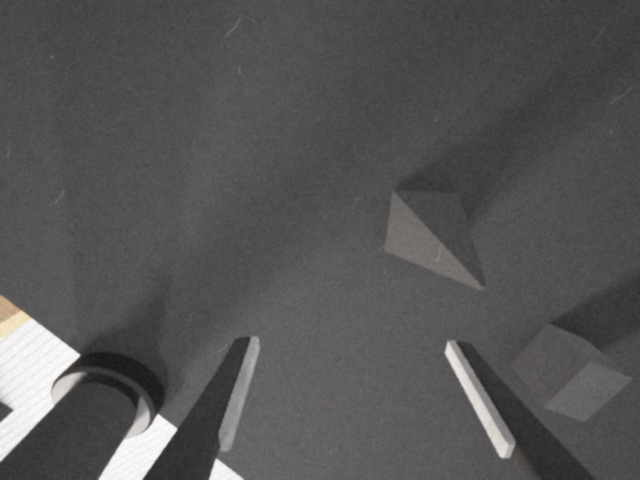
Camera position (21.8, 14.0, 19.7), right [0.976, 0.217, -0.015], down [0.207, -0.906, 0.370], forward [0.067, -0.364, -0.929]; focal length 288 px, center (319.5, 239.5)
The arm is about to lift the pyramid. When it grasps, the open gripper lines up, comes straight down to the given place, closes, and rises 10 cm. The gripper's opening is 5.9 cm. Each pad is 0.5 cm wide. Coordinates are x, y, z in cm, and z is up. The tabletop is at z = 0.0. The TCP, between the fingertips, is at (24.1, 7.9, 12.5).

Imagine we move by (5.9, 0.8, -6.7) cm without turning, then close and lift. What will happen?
It's held firmly, and lifts cleanly.

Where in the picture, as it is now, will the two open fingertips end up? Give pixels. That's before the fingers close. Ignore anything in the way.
(396, 263) and (506, 265)

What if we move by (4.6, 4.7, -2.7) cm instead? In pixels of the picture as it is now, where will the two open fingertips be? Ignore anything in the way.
(422, 210) and (590, 213)

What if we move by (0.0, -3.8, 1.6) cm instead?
(231, 472) and (419, 477)

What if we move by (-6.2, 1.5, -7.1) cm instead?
(173, 200) and (288, 202)

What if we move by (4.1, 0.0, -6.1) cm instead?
(361, 275) and (474, 277)
